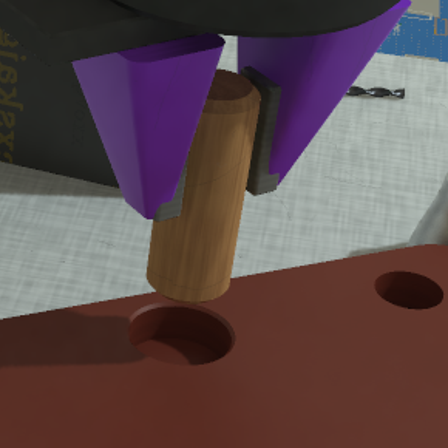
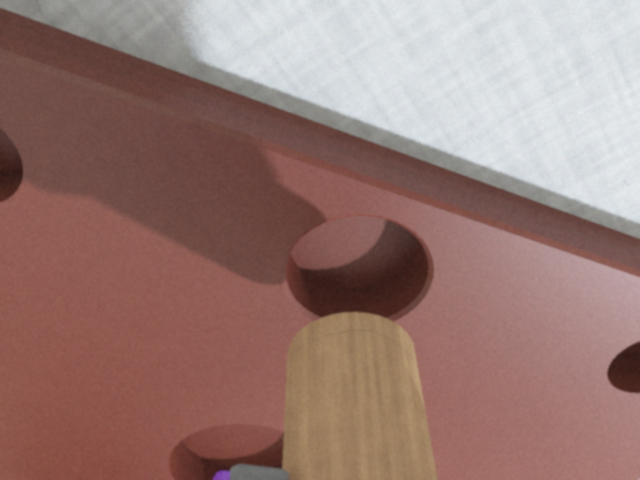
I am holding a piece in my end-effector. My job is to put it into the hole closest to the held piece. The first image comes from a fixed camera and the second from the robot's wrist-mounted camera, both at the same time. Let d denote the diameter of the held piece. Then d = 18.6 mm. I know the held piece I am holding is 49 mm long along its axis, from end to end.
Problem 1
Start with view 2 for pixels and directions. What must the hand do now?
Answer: Move the piece 2.0 mm to the right. Then slide it straight in.
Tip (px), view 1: (186, 285)
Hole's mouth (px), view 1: (180, 332)
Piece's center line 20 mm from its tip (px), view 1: (198, 207)
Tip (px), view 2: (350, 347)
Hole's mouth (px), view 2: (357, 276)
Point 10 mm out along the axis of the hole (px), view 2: (361, 320)
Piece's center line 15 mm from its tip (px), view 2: (356, 435)
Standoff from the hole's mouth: 14.3 mm
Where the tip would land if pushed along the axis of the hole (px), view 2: (345, 282)
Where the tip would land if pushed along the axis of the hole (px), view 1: (179, 338)
